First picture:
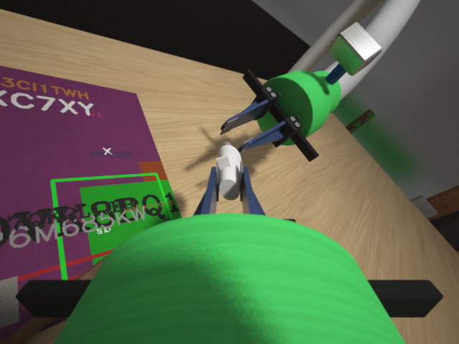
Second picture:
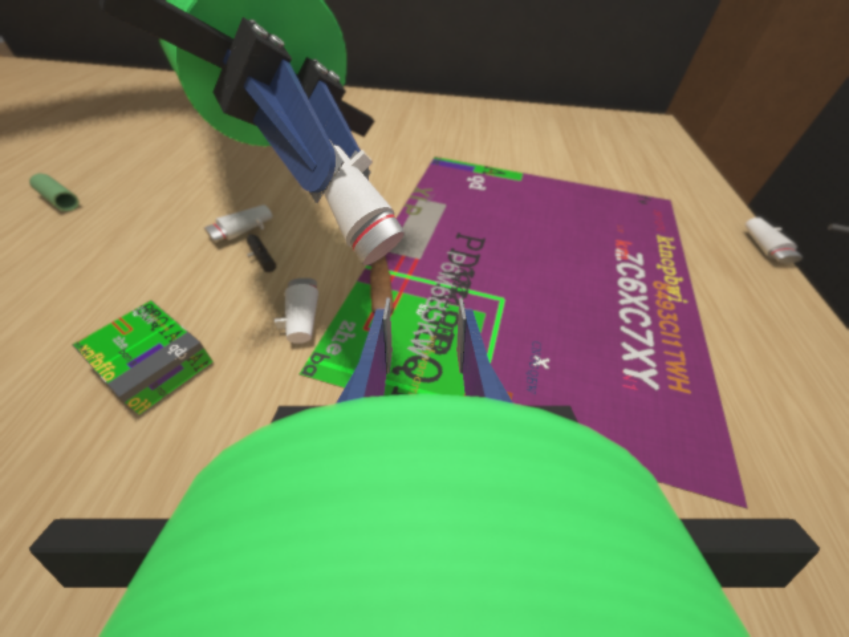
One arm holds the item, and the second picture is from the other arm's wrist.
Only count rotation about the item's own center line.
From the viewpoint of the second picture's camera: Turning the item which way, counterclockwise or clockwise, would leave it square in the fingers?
counterclockwise
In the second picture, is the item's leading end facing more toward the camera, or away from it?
toward
